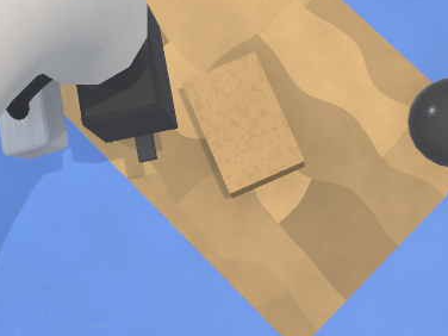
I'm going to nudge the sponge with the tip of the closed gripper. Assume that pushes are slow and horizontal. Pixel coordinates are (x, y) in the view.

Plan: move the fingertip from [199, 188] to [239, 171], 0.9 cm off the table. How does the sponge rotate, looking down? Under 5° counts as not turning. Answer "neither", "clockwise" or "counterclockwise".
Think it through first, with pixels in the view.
In the view, it goes mostly right.
The center of mass is at [243, 125].
The push's line passes below the center of mass.
Pushing right, below the center of mass, turns it counterclockwise.
Answer: counterclockwise
